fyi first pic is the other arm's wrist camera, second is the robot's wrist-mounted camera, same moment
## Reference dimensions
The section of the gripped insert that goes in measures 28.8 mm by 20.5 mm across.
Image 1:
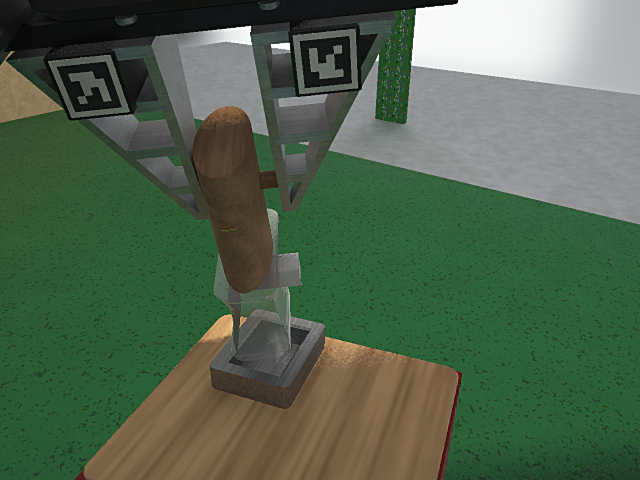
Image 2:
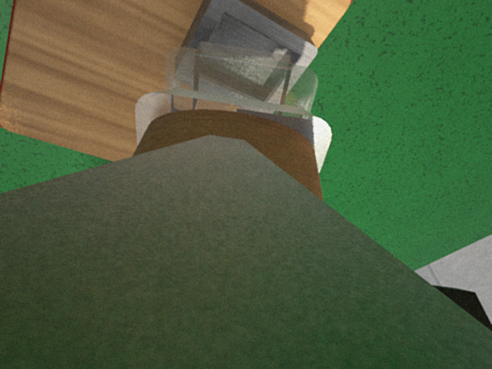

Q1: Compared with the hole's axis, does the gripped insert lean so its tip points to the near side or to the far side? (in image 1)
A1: far side
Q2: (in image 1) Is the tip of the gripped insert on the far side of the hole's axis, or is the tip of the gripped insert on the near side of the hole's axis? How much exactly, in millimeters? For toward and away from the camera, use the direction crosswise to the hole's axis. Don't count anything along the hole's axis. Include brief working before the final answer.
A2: Image 1: tip at (265, 326), hole at (270, 344)
Image 2: tip at (242, 77), hole at (246, 64)
Let g be the gap along the axis, d the offset away from image 1's camera, and s the offset to the right in image 1
s ≈ -1.6 mm
In image 1 it looks 7.2 mm out along the axis: 0.78 g + 0.62 d = 7.2
In image 2 it looks -2.8 mm across the axis (right is positive): 0.94 d - 0.35 s = -2.8
Solving: g = 12.1 mm, d = -3.6 mm
Answer: near side, 3.6 mm
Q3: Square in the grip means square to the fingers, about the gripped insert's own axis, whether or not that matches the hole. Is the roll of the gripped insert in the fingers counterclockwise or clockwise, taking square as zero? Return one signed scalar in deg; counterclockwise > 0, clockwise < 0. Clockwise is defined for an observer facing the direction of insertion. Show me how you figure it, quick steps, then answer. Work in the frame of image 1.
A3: Across its tip, its midline runs from (241, 329) to (289, 324)
Square in the fingers, that would run from (241, 329) to (289, 324)
So it's rolled about 0°
Answer: 0
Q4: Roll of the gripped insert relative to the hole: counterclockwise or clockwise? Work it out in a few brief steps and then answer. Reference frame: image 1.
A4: Across its tip, its midline runs from (241, 329) to (289, 324)
Matched to the hole, that would run from (243, 321) to (287, 331)
So it's rolled about 23° counterclockwise
Answer: counterclockwise
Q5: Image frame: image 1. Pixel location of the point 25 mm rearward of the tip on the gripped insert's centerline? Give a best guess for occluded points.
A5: (255, 282)
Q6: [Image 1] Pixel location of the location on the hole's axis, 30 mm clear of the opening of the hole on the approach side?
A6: (267, 283)
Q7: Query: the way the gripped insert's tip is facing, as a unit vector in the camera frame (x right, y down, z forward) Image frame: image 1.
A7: [0.08, 0.76, 0.65]
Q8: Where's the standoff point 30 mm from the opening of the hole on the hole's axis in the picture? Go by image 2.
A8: (261, 112)
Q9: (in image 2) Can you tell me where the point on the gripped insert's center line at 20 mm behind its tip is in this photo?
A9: (237, 104)
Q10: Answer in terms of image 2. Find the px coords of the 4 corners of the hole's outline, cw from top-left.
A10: (224, 15), (298, 56), (264, 103), (194, 71)
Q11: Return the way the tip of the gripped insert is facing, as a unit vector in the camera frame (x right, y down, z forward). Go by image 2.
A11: [0.05, -0.63, 0.77]
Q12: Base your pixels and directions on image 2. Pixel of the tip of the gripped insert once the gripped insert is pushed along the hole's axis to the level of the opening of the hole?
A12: (237, 59)
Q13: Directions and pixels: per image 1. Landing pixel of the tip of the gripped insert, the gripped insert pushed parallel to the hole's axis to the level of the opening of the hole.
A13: (266, 350)
